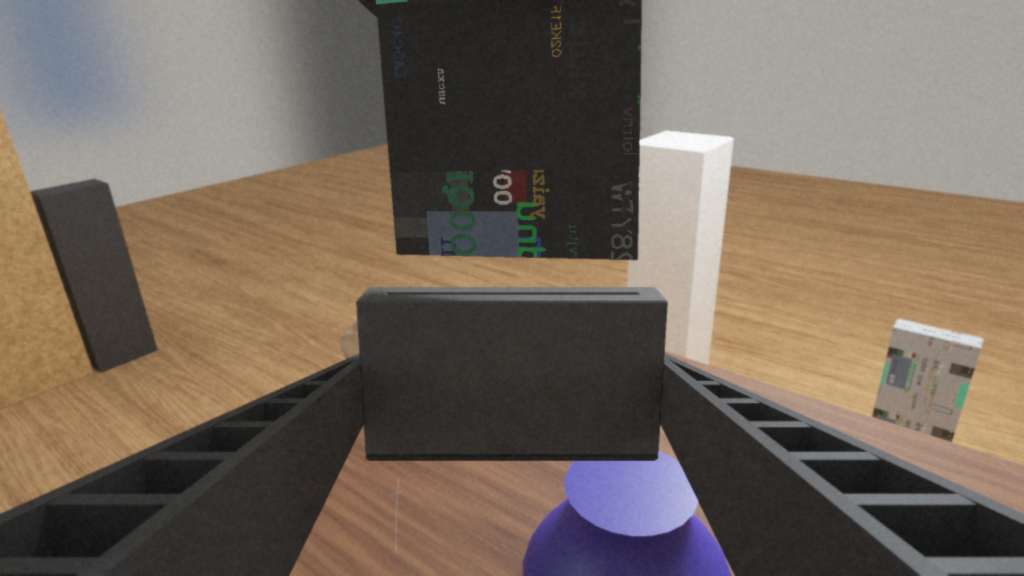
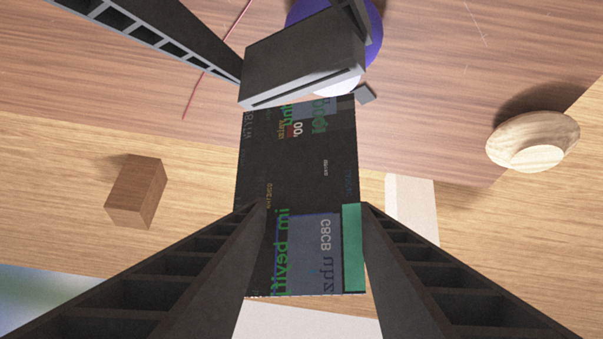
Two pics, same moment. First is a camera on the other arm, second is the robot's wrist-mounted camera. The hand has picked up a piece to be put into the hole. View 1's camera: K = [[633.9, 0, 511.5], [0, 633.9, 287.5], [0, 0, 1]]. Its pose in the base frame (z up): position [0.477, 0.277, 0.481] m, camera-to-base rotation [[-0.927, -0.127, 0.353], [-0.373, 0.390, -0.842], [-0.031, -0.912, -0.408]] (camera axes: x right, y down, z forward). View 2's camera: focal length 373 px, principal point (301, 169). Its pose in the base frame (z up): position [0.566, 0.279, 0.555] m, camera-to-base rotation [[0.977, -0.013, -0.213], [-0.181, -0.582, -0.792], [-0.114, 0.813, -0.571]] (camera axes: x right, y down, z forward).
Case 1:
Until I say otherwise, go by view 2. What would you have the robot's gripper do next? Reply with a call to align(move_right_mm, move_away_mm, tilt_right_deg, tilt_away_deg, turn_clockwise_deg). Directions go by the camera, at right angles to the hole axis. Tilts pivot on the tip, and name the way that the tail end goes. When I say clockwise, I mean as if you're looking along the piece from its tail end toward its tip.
align(-0.2, 0.1, -2, 1, -16)

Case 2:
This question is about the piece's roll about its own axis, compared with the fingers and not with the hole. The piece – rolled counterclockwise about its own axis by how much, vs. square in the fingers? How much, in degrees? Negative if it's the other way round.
16.4
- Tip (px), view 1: (511, 257)
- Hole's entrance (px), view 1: (511, 293)
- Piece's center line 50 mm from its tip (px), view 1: (502, 7)
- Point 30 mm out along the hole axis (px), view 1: (511, 153)
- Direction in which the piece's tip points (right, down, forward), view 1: [0.03, 0.97, 0.25]
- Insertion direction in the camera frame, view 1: [0.00, 0.97, 0.24]
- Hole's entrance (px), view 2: (297, 89)
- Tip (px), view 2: (296, 102)
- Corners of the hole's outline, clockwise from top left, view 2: (253, 104), (345, 69), (347, 71), (255, 105)
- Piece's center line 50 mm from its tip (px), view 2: (293, 203)
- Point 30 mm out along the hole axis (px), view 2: (293, 144)
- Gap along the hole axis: 8.1 mm
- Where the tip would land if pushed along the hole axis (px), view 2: (297, 89)
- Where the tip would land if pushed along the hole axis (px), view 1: (511, 293)
